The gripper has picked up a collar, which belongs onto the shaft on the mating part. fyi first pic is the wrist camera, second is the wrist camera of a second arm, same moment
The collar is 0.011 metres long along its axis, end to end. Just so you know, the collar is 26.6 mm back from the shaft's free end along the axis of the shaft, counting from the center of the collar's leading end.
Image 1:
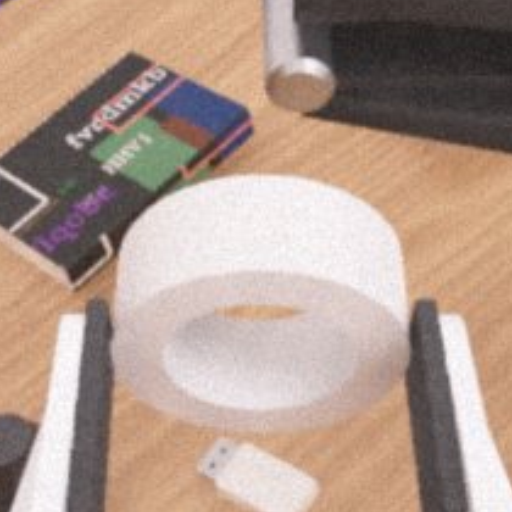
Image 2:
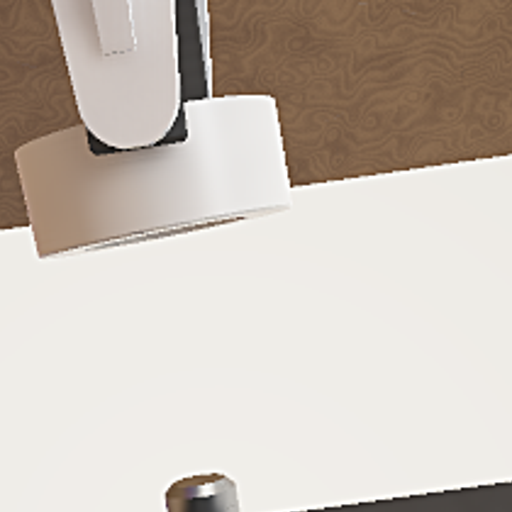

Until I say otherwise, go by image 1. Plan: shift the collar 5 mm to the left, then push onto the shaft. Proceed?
No. That move goes the wrong way. Swing the collar's back end 2 deg nearer to the camera, pivoting on its leading end. Shift the collar 5 mm to the right. Then push it straight on.
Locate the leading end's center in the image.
(259, 268)
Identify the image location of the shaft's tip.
(300, 92)
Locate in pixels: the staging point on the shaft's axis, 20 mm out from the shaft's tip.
(308, 220)
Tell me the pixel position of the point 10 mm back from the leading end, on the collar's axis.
(259, 351)
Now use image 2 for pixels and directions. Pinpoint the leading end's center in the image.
(165, 233)
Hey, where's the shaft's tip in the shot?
(198, 480)
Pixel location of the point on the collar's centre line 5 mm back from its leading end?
(156, 186)
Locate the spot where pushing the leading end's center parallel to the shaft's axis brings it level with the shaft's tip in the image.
(204, 470)
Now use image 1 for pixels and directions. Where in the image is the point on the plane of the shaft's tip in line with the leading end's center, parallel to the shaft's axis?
(255, 91)
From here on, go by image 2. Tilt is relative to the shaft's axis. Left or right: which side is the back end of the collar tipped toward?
Left
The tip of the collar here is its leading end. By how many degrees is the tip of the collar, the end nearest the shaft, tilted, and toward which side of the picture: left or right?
2° to the right
